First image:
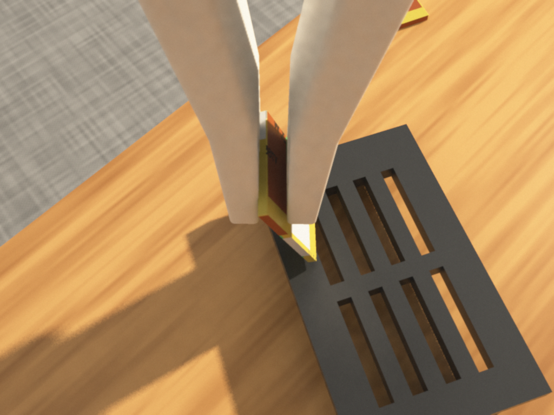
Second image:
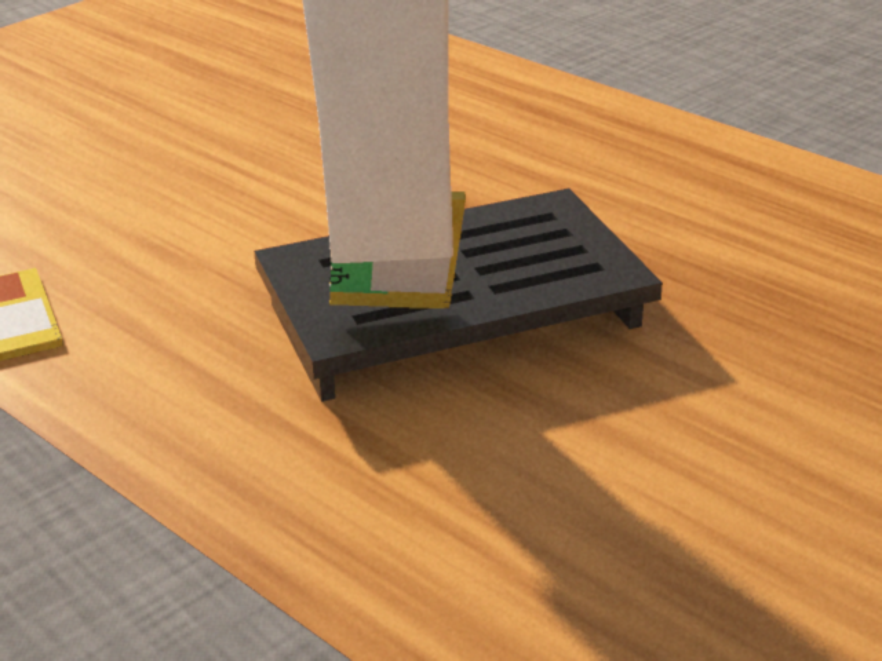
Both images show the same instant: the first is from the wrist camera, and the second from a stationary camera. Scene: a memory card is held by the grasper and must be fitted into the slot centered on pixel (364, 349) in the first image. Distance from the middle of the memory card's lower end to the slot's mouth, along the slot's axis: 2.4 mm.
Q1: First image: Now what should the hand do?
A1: Tilt the memory card's top 17° right and 8° away from the camera, pivoting on its lower end. Turn it 18° counterclockwise, as seen from its top. Shift the memory card 15 mm right and 32 mm toward the camera. Then push it straight in.
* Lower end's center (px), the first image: [310, 216]
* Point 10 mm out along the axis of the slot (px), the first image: [368, 337]
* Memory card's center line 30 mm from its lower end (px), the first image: [265, 165]
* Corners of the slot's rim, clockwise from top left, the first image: [336, 301], [351, 296], [394, 402], [379, 408]
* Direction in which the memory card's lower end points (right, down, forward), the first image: [0.36, 0.37, 0.86]
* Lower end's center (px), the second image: [389, 303]
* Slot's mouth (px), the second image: [547, 278]
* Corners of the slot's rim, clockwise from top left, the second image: [487, 286], [598, 262], [605, 270], [494, 294]
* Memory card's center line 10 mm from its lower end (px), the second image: [392, 270]
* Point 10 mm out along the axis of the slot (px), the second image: [548, 236]
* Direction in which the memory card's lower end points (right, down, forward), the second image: [-0.09, 0.61, 0.79]
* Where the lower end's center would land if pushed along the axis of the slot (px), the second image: [389, 313]
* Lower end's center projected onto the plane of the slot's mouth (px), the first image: [310, 220]
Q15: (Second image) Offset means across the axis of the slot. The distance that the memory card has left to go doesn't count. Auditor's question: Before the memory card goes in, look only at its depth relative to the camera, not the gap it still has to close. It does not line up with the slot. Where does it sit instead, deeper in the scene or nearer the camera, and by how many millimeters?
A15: Nearer the camera, 13 mm
